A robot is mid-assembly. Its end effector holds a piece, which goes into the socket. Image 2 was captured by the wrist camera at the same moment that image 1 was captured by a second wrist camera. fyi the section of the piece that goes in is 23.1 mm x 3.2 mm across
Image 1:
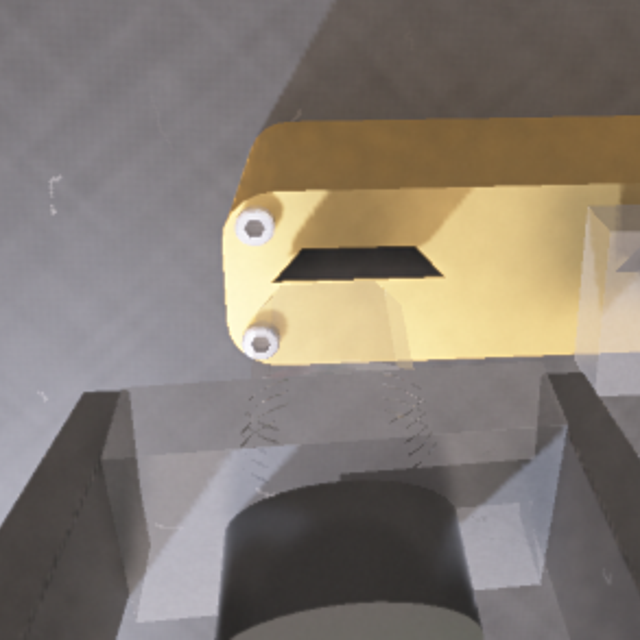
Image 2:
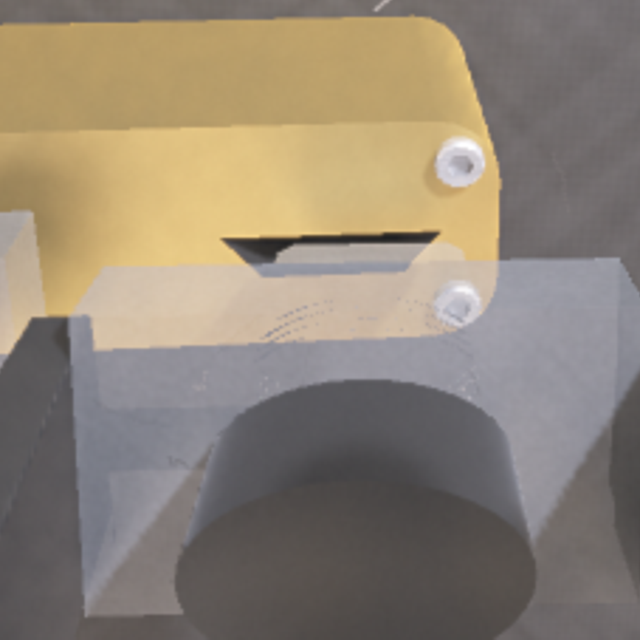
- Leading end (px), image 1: (328, 289)
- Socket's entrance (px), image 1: (358, 263)
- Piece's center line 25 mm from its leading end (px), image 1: (335, 412)
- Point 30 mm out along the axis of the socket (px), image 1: (367, 374)
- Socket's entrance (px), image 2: (332, 254)
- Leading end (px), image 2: (371, 254)
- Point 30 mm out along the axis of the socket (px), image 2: (326, 425)
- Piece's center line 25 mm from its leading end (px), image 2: (366, 360)
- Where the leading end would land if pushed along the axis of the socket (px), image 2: (370, 237)
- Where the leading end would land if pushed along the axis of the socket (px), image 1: (328, 277)

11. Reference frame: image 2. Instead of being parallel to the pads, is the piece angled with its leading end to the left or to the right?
Right

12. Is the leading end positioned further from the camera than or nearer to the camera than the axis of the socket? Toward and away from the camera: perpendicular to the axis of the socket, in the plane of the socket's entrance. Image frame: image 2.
Nearer

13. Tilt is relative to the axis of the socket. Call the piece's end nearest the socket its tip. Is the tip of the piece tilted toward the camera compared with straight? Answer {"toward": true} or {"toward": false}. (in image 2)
{"toward": false}

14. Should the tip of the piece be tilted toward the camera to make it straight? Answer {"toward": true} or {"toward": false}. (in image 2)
{"toward": true}

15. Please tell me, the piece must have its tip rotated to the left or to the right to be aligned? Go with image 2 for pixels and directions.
To the left.

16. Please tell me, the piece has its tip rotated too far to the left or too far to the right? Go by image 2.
Too far to the right.

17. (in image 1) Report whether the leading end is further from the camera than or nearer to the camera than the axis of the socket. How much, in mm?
2.4 mm further

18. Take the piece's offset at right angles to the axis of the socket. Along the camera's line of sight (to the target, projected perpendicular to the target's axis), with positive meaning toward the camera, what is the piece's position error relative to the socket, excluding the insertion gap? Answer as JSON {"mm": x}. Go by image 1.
{"mm": -2.4}

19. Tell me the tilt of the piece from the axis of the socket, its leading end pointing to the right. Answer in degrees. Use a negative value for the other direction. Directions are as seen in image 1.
-2
